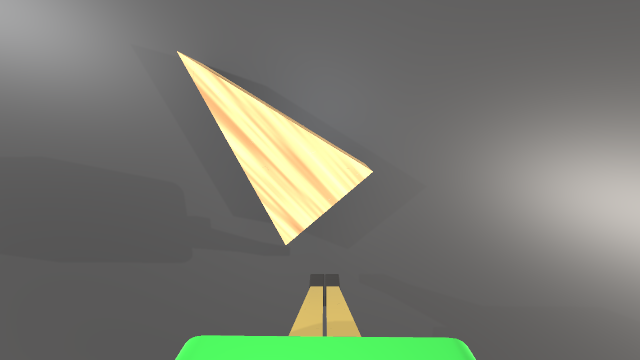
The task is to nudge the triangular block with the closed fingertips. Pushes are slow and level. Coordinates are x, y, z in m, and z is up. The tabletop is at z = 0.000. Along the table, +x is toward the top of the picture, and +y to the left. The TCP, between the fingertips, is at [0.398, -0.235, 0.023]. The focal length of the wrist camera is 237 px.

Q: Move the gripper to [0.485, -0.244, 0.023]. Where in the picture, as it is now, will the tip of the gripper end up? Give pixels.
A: [339, 149]

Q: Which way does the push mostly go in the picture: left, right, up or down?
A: up

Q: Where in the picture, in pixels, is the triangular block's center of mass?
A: [285, 158]

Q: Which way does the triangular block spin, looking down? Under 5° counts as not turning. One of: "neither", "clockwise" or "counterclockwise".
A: counterclockwise

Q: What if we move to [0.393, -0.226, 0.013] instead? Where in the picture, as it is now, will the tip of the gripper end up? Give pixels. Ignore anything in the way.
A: [311, 276]

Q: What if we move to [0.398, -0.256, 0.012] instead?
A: [353, 268]

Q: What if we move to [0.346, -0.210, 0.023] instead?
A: [288, 341]

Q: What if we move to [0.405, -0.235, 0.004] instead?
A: [324, 254]
